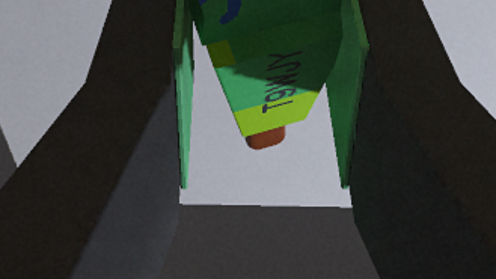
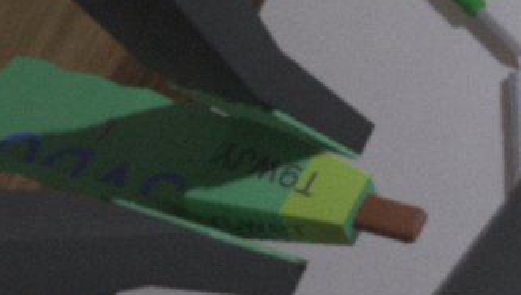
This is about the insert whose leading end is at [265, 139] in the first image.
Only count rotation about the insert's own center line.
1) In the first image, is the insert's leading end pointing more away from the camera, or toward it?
Away

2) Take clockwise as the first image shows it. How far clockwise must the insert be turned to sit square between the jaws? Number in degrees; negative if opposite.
17

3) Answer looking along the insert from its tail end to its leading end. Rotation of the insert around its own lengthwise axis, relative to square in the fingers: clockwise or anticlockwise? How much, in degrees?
Anticlockwise, 17 degrees
